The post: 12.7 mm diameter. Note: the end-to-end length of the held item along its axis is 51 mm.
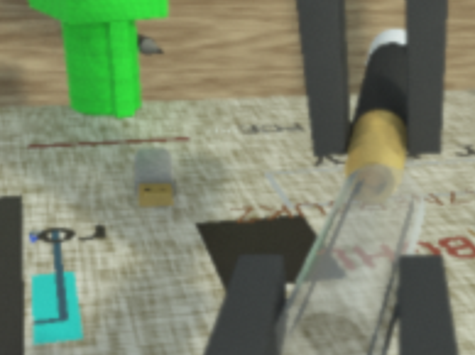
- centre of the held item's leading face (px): (381, 204)
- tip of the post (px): (371, 183)
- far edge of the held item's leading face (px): (374, 242)
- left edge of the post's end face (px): (348, 178)
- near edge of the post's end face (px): (375, 161)
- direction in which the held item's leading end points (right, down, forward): [0.16, -0.51, 0.84]
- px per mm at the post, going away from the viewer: 4.3
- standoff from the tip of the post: 7.4 mm
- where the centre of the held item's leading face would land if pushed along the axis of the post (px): (384, 187)

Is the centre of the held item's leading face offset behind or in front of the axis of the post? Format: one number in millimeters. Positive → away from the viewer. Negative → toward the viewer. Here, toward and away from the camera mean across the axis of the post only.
+0.6

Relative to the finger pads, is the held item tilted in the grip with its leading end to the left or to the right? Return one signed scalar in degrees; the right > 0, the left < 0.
+8

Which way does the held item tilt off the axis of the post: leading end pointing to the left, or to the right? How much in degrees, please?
right, 5°
